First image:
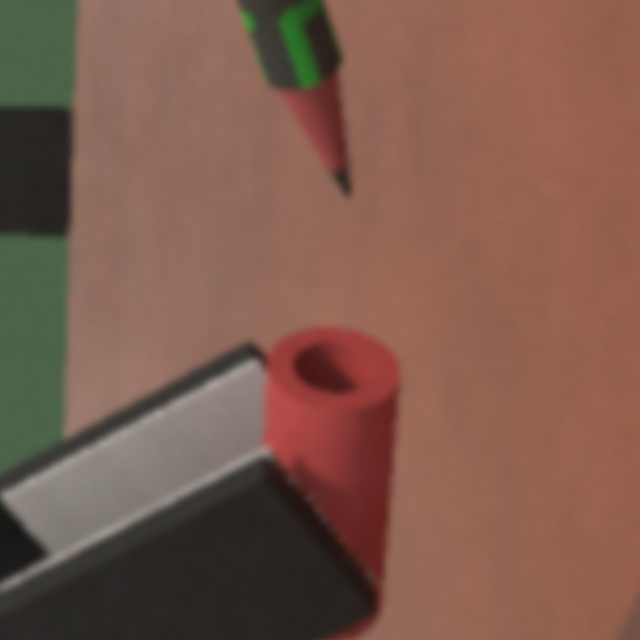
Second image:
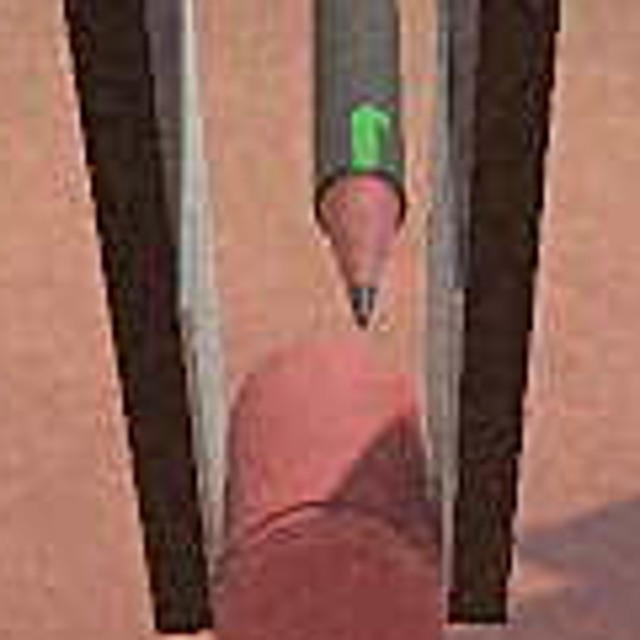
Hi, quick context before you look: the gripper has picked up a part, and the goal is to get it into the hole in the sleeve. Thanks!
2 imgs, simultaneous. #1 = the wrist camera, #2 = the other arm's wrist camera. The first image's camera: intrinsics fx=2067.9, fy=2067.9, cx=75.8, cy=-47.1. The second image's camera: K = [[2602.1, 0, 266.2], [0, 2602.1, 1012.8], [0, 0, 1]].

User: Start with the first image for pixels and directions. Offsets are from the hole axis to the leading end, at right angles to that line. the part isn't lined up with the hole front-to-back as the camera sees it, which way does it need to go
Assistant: back, away from the camera
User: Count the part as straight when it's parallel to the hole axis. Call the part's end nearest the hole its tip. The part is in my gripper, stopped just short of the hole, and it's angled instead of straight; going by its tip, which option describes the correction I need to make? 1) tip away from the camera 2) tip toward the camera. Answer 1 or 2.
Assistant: 2
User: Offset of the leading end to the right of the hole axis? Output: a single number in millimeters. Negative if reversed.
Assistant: 0.4
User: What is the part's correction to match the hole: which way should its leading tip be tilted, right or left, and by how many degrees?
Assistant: Left, 18.7 degrees
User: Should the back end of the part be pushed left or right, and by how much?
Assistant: Right, 18.7°
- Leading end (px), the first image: x=348, y=194
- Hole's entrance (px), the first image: x=333, y=367
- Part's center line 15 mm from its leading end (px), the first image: x=303, y=66
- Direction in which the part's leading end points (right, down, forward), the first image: [0.33, 0.84, 0.43]
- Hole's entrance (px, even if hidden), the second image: x=325, y=433
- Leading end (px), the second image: x=363, y=324
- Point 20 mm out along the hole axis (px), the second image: x=322, y=338
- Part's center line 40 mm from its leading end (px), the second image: x=355, y=33
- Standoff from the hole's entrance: 22.8 mm
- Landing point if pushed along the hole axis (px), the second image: x=370, y=431
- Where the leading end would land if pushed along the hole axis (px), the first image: x=336, y=386
